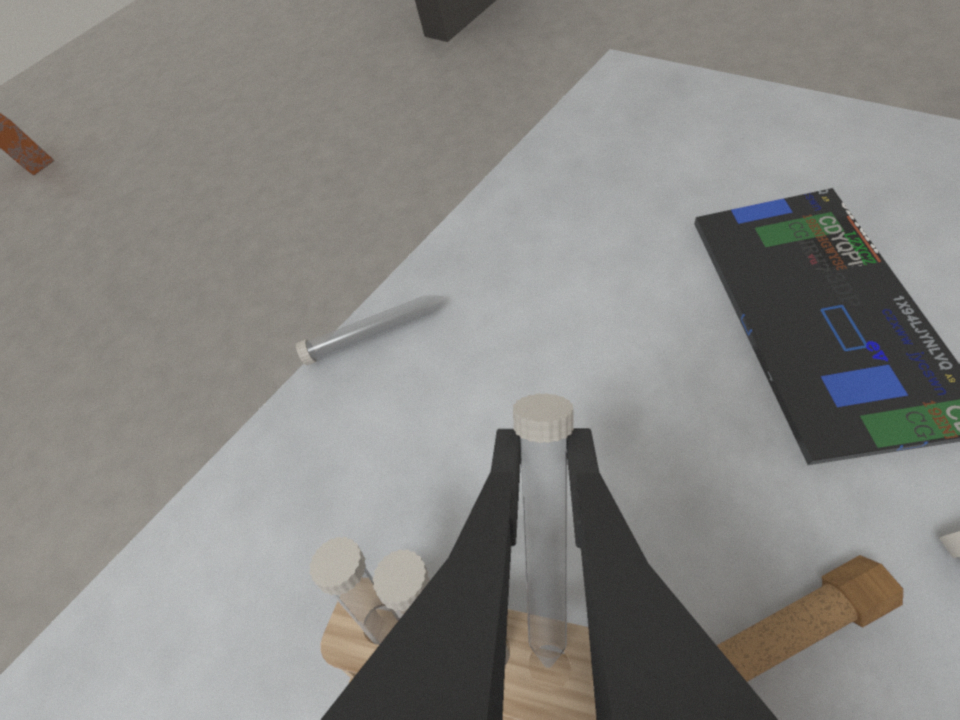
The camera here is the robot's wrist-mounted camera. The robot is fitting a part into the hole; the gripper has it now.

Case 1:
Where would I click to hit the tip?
(548, 663)
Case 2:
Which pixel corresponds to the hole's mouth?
(549, 665)
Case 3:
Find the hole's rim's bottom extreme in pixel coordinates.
(551, 690)
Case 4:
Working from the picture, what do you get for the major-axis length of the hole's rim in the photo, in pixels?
48
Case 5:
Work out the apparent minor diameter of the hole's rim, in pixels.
41
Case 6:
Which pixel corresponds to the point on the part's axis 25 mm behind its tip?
(547, 610)
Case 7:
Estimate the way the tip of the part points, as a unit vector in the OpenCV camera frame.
[0.07, 0.92, 0.38]
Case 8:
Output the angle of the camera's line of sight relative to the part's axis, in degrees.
36
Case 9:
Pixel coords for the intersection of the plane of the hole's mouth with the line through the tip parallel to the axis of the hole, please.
(548, 668)
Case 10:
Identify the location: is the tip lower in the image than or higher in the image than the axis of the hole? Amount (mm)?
0.9 mm lower
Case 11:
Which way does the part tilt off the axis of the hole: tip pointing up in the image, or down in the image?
Down
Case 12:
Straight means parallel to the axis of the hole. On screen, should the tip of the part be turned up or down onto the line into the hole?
up
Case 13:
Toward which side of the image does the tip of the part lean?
Left
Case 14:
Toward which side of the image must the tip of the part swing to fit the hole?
Right
